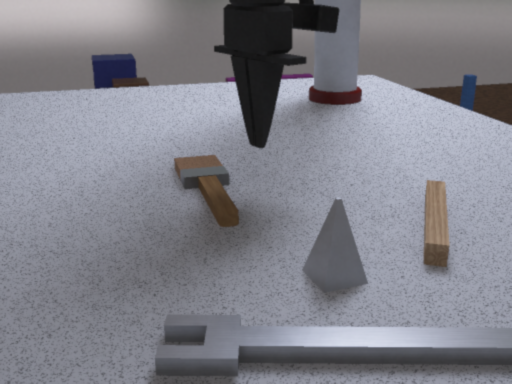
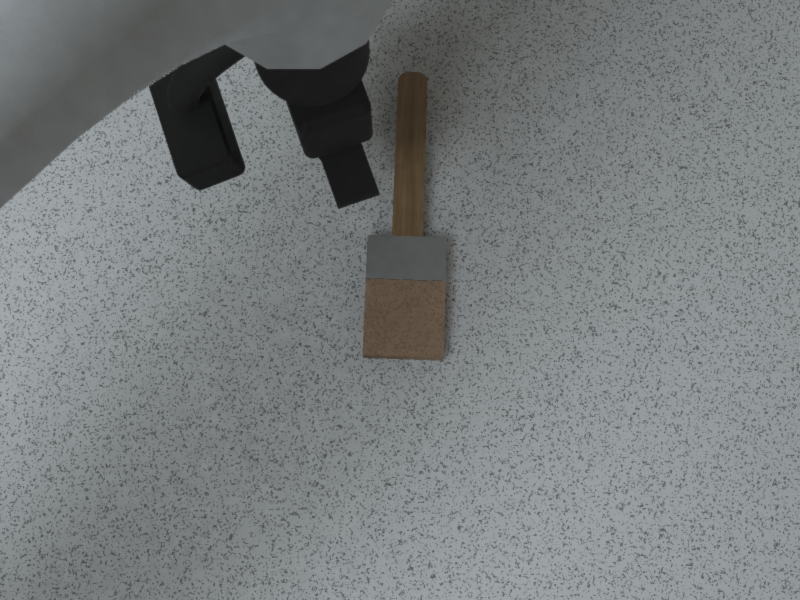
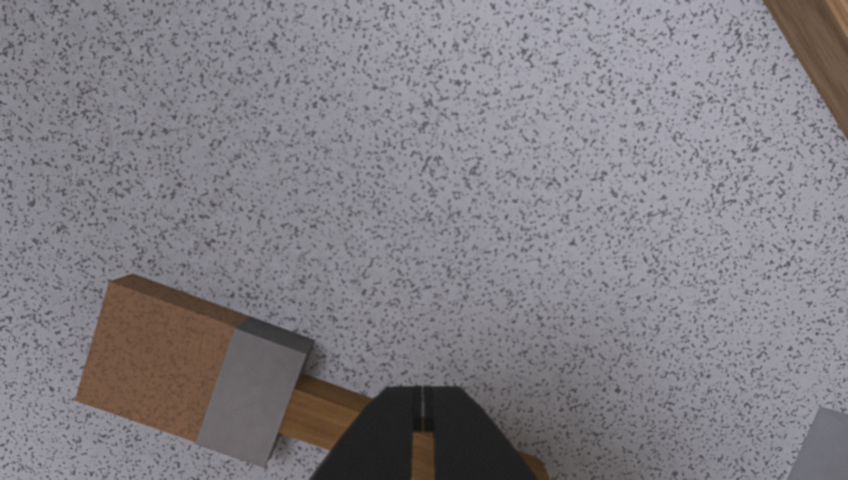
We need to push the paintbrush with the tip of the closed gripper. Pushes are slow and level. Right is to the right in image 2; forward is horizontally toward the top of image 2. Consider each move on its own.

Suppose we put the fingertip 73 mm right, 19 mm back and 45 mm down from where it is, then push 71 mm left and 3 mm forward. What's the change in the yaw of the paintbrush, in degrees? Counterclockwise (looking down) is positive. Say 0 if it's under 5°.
38

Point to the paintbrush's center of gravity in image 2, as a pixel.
(407, 241)

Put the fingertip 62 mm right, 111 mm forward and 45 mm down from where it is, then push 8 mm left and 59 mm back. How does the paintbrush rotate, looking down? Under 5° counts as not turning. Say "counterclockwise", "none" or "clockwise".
none
